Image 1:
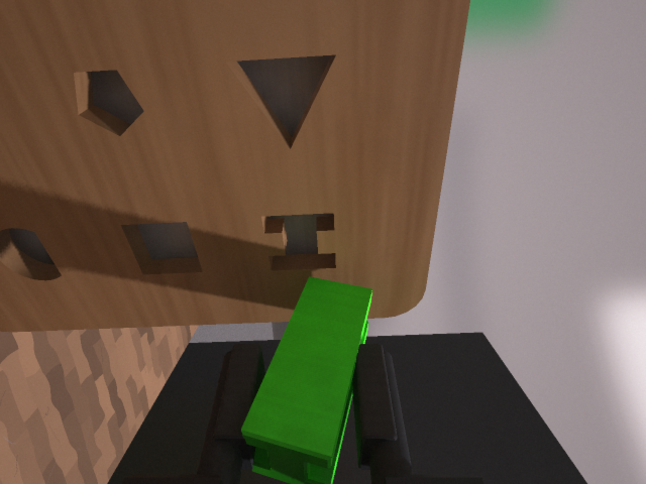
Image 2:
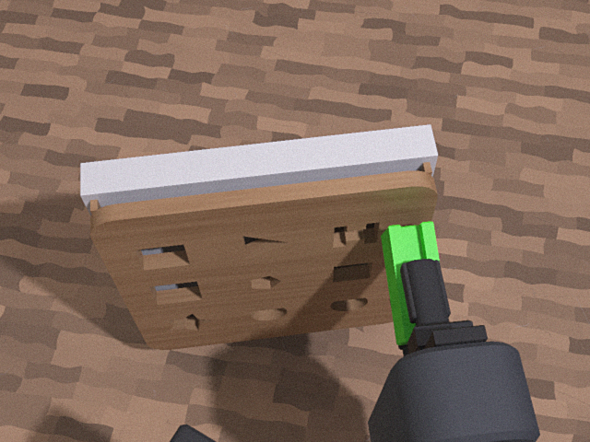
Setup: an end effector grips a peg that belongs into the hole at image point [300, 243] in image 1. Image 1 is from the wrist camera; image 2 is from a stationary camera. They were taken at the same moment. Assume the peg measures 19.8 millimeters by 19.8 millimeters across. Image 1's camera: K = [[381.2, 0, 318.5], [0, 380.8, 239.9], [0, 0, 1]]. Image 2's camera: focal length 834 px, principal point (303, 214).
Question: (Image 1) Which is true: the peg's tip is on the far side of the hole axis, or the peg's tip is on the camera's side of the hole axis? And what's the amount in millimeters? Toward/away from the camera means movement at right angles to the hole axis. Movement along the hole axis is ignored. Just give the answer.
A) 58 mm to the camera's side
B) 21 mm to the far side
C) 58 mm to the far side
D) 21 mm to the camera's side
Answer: B
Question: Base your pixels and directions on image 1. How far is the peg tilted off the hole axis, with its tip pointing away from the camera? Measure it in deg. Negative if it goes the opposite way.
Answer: -1
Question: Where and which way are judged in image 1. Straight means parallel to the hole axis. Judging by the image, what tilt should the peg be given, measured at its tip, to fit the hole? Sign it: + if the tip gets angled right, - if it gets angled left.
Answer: -16°
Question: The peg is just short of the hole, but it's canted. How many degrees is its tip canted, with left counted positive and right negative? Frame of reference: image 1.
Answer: -16°
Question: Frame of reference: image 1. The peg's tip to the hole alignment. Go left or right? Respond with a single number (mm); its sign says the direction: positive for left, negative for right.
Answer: +12
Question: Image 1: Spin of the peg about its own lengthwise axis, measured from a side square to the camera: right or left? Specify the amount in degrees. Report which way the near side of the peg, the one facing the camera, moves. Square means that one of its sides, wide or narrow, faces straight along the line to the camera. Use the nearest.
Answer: Left, 11°
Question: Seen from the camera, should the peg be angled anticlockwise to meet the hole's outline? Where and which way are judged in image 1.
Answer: Yes
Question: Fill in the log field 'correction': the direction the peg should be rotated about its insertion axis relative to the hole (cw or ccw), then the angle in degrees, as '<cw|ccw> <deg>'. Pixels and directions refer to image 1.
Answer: ccw 3
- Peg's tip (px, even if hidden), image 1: (339, 303)
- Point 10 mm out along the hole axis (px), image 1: (299, 265)
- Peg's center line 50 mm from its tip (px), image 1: (287, 464)
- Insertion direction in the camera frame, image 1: [0.00, -0.60, 0.80]
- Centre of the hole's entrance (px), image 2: (355, 235)
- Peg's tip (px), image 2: (406, 227)
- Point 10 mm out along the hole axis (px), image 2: (359, 254)
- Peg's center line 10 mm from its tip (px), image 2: (409, 249)
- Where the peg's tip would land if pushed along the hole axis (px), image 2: (404, 218)
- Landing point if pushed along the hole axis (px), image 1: (339, 293)
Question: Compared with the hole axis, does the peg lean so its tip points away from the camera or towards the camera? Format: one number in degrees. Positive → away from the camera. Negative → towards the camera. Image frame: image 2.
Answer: -16
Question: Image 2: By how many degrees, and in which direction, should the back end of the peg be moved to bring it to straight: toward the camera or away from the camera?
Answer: 16°, toward the camera
